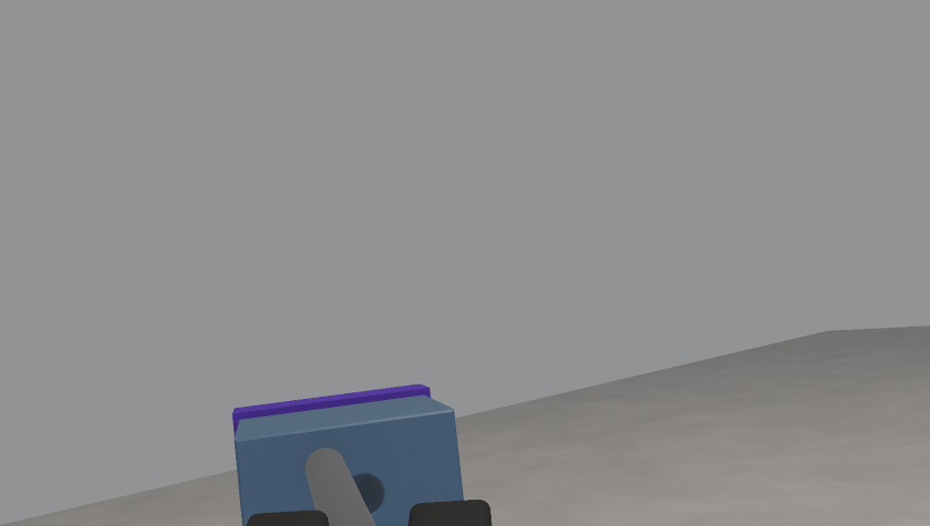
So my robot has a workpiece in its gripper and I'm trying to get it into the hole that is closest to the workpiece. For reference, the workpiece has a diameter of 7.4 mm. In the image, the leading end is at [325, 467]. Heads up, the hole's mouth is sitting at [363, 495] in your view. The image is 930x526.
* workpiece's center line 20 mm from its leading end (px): [335, 494]
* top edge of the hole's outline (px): [363, 474]
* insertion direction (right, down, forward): [-0.22, 0.07, 0.97]
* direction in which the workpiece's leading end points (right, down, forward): [-0.24, 0.01, 0.97]
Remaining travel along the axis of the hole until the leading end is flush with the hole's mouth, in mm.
Hard to tell from nearly end-on: roughly 0 to 14 mm. A side view would settle it.
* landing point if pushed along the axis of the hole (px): [323, 464]
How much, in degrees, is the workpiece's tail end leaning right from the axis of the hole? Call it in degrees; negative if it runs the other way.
1
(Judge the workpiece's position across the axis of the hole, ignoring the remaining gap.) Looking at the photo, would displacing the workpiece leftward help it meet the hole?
No
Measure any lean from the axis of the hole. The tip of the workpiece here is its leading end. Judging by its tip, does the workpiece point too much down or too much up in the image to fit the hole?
up
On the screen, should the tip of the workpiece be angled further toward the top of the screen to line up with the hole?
No
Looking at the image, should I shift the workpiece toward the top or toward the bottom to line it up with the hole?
Shift it toward the bottom of the image.
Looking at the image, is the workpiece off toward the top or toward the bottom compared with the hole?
It's off toward the top of the image.
